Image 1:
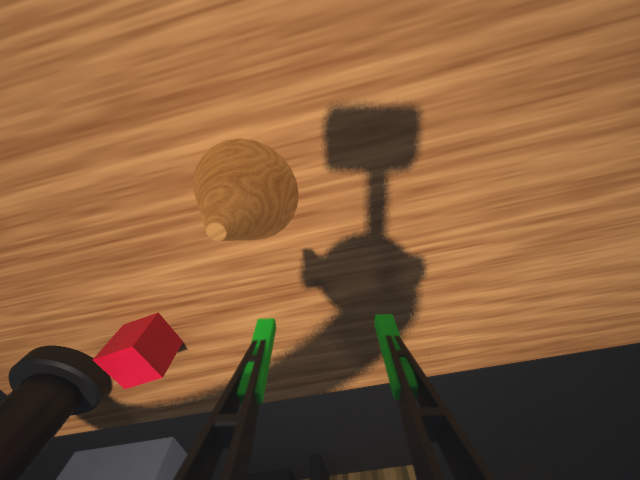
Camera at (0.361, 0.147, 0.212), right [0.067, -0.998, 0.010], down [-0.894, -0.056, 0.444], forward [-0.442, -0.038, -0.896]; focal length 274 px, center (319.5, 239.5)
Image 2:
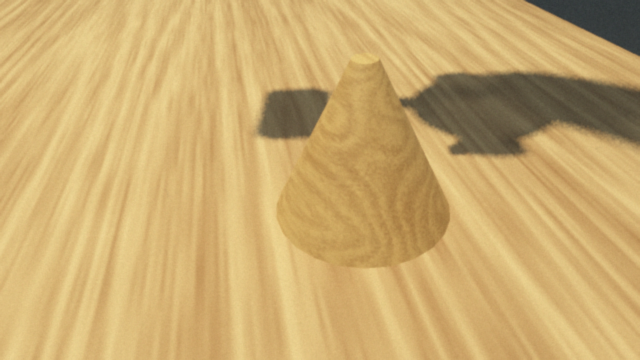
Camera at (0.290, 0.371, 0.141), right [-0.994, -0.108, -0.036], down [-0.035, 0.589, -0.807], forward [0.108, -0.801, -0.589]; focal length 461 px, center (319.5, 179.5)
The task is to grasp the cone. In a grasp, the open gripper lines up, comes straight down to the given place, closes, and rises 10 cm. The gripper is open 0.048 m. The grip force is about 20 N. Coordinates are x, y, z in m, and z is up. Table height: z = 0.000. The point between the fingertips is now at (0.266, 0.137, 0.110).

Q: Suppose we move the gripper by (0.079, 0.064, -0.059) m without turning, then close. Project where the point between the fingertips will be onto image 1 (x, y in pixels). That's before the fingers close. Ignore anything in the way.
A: (216, 127)

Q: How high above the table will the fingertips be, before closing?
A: 0.051 m

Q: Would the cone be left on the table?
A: Yes

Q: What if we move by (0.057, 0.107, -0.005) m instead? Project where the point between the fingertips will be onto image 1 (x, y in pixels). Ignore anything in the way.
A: (65, 191)

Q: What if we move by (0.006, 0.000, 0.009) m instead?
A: (326, 325)
